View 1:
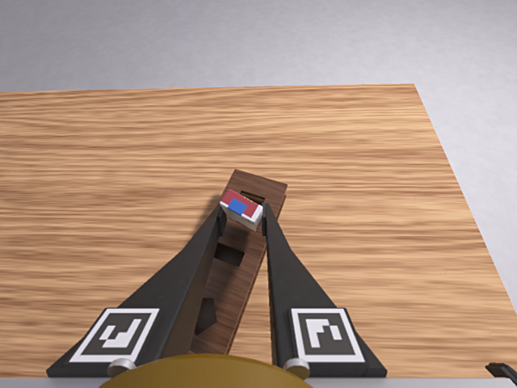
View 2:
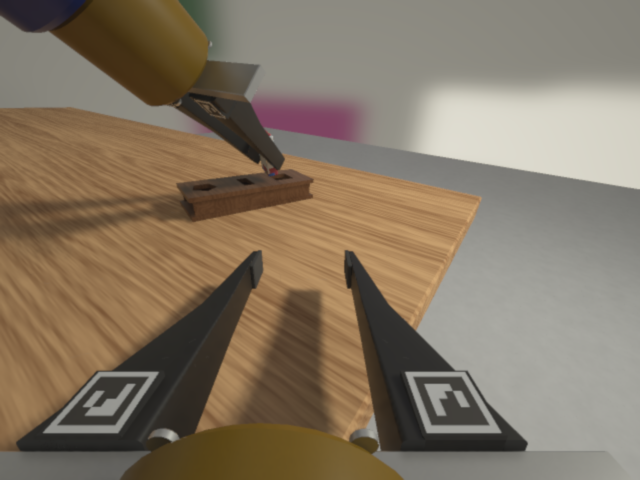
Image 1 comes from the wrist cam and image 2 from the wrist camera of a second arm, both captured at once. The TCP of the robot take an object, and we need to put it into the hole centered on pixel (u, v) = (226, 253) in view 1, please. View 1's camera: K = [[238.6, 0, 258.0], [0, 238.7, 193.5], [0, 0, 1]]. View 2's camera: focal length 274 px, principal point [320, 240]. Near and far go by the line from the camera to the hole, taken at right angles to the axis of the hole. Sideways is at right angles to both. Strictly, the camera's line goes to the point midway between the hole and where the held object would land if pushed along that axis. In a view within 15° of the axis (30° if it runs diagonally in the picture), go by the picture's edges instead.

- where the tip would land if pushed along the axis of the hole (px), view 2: [270, 179]
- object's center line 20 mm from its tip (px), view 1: [243, 212]
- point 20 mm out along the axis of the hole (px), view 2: [243, 161]
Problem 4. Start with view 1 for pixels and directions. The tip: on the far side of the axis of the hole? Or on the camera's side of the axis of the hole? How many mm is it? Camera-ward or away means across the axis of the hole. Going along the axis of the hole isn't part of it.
16 mm to the far side
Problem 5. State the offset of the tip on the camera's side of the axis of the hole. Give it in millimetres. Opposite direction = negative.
-16
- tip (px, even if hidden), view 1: [244, 218]
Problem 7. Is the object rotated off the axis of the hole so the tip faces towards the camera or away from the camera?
away
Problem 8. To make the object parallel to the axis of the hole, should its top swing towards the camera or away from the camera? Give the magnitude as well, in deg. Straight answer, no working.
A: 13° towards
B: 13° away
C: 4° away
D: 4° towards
B
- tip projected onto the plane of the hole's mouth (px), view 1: [245, 223]
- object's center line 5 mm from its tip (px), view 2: [269, 166]
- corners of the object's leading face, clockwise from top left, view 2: [262, 168], [270, 166], [277, 174], [269, 176]
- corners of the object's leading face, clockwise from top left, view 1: [235, 205], [261, 220], [254, 231], [228, 216]
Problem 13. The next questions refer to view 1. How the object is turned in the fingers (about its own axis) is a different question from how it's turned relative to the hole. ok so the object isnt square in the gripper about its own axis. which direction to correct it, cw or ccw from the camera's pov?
ccw
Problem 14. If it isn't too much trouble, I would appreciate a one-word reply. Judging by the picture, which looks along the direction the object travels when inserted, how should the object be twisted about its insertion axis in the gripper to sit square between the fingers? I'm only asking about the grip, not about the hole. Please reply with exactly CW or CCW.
CCW
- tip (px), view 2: [269, 171]
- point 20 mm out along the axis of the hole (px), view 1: [221, 244]
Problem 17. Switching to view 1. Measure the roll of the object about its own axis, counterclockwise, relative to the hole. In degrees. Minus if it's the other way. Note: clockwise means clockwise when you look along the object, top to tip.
-9
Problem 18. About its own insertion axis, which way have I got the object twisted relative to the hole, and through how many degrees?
Clockwise, through 9 degrees.
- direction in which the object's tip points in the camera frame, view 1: [0.00, 0.29, 0.96]
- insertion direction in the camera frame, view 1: [0.05, 0.49, 0.87]
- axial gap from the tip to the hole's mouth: 8 mm
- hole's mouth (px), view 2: [245, 181]
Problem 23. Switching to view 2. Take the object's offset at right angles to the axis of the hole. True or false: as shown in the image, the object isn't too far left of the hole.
True
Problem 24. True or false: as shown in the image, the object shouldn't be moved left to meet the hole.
False
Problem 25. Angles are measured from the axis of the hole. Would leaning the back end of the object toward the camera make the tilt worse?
Yes
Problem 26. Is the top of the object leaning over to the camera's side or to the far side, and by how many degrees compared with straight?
To the camera's side, 11 degrees.
